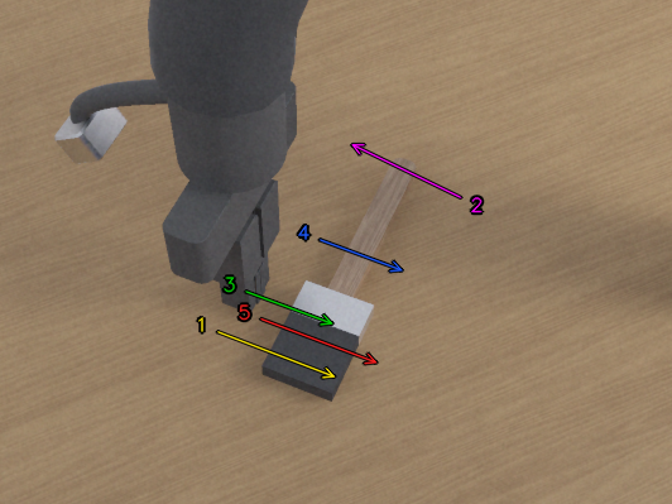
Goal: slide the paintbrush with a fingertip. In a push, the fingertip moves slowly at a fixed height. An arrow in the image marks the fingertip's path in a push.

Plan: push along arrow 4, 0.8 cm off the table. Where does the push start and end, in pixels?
From (320, 239) to (401, 269)

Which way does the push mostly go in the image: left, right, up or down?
right

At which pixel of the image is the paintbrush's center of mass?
(342, 292)

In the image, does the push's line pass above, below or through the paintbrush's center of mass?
Above it

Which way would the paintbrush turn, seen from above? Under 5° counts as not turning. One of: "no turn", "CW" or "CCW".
CW
